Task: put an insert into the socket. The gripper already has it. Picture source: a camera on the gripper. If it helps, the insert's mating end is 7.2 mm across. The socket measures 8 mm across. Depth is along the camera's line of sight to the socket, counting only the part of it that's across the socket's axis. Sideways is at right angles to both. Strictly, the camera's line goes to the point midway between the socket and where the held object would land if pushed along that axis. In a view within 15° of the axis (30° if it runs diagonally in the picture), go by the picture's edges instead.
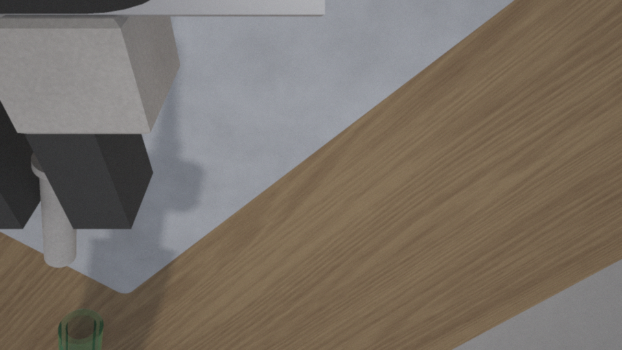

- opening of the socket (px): (81, 326)
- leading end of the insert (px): (60, 255)
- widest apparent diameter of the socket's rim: 31 px
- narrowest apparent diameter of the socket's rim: 24 px
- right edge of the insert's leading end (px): (76, 254)
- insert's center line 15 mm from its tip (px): (59, 216)
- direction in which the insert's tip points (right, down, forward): [-0.33, 0.72, 0.62]
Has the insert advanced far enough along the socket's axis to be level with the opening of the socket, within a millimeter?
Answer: no
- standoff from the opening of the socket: 2.72 cm
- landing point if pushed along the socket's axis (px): (61, 312)
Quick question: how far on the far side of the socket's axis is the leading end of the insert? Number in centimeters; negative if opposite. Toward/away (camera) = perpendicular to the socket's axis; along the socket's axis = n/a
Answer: 0.53
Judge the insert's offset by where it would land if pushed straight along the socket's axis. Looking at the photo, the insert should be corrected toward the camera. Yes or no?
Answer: Yes
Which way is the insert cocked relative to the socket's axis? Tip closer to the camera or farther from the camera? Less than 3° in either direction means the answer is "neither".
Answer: neither
